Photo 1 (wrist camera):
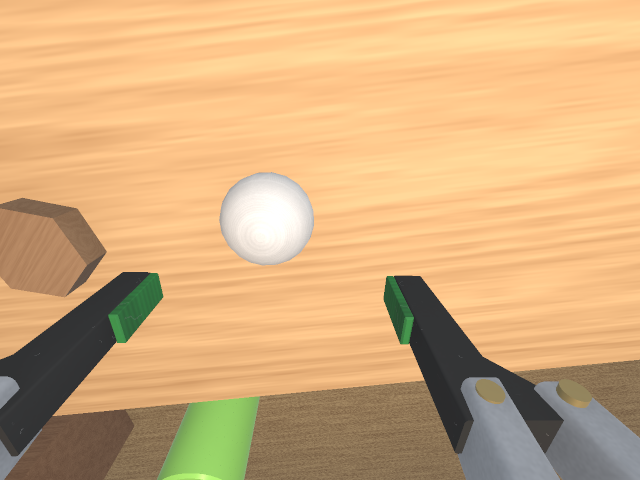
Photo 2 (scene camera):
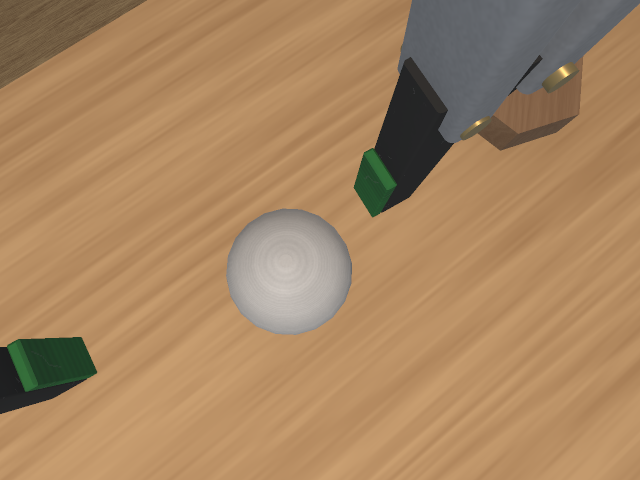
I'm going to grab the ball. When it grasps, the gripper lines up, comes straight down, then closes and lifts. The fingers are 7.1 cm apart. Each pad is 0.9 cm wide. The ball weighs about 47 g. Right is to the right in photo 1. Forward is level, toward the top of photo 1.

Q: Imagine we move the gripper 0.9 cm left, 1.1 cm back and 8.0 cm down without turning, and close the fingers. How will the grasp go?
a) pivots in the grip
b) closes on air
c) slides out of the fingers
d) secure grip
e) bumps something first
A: d

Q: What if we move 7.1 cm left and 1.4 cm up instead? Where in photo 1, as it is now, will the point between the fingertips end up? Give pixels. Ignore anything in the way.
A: (5, 318)

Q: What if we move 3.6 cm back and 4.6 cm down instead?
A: (289, 296)

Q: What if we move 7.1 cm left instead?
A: (47, 288)
